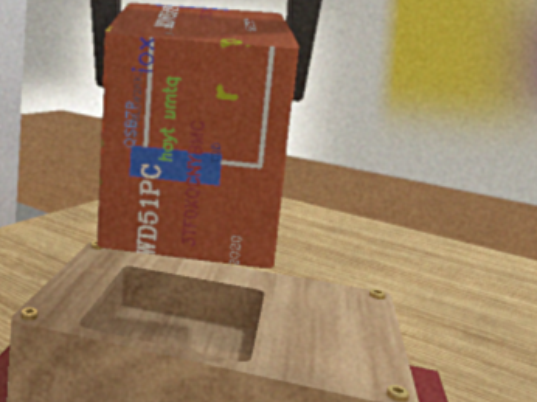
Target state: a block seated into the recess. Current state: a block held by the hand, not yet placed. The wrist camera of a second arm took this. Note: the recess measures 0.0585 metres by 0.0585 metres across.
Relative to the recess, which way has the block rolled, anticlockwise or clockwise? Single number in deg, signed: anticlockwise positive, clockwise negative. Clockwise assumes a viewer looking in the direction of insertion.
9.3
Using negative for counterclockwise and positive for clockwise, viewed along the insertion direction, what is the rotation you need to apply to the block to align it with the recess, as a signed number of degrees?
+9.3°
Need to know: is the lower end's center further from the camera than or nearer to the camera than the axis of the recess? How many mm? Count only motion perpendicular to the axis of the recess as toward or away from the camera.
2.8 mm nearer
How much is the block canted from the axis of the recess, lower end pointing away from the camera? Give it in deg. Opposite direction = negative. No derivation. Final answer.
10.6
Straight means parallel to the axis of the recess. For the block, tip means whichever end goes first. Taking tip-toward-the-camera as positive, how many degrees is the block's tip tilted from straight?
-10.6 degrees
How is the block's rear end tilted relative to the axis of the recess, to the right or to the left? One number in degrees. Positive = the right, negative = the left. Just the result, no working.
0.7
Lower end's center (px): (187, 215)
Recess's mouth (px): (178, 306)
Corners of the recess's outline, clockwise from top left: (125, 265), (265, 290), (250, 363), (76, 326)
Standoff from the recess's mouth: 35.4 mm
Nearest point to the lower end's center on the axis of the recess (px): (184, 212)
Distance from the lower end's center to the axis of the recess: 3.1 mm
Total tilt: 10.7°
